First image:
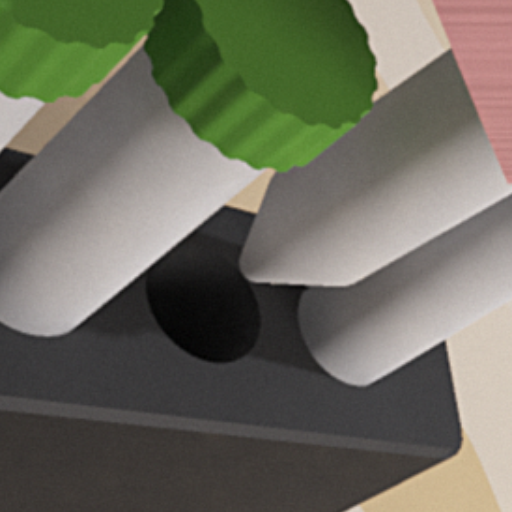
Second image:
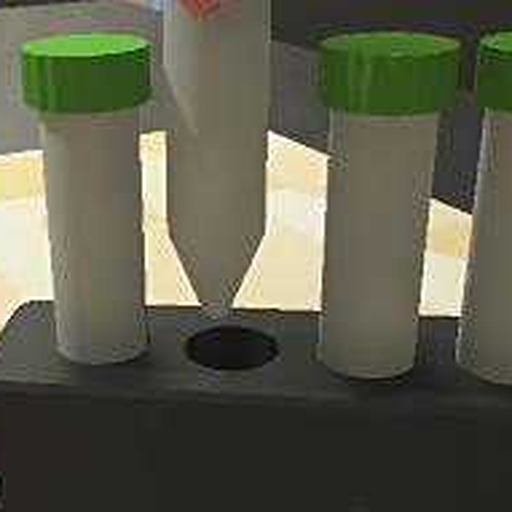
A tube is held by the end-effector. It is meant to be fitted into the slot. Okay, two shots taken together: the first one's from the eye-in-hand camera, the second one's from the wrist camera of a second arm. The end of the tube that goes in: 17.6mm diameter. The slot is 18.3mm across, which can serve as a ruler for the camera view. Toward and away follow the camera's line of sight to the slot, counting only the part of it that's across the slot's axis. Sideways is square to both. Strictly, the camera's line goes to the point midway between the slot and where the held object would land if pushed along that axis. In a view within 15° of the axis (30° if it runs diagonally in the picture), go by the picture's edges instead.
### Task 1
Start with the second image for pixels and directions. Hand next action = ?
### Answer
Tilt the tube's back end 3.9° toward the camera, pivoting on its tip. Move the tube 2.9 mm right and 2.2 mm away from the camera. Then push it straight in.
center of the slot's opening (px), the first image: [205, 303]
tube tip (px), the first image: [252, 266]
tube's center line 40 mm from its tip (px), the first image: [444, 145]
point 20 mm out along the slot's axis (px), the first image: [287, 241]
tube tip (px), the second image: [216, 313]
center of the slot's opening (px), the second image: [231, 347]
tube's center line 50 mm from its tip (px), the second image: [216, 32]
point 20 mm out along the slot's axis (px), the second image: [232, 249]
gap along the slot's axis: 8.2 mm
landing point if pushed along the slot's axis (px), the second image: [216, 352]
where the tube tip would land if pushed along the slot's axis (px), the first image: [220, 291]
